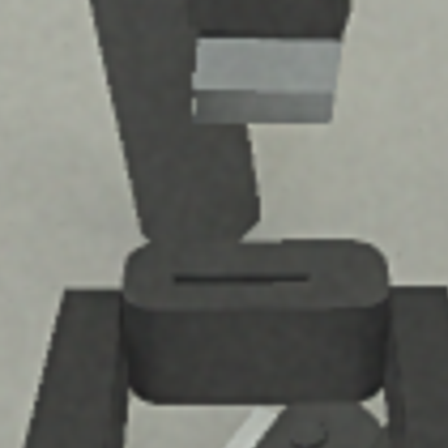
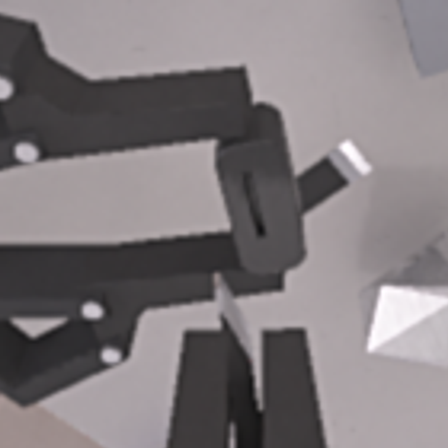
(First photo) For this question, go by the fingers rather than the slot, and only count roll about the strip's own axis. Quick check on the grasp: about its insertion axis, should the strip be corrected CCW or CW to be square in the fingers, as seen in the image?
CW

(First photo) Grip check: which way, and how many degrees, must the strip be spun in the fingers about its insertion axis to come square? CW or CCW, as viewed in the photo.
CW 20.5°

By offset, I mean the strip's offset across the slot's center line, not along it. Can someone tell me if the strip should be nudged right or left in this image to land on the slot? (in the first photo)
It should be nudged left.

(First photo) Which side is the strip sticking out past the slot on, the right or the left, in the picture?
right

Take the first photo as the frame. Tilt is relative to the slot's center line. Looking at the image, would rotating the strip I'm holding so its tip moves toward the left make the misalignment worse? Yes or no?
Yes

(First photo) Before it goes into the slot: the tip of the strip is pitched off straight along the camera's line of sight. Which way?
Toward the lens

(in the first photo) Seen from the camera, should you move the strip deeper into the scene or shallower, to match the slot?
Deeper

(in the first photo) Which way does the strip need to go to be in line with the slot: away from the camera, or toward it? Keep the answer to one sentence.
It needs to go away from the camera.

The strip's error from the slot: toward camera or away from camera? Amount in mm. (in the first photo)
Toward camera, 5 mm.

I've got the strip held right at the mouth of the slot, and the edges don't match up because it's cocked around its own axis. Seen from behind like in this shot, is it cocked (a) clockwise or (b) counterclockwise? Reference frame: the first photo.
b

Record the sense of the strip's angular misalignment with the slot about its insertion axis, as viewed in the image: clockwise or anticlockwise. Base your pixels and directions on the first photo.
anticlockwise
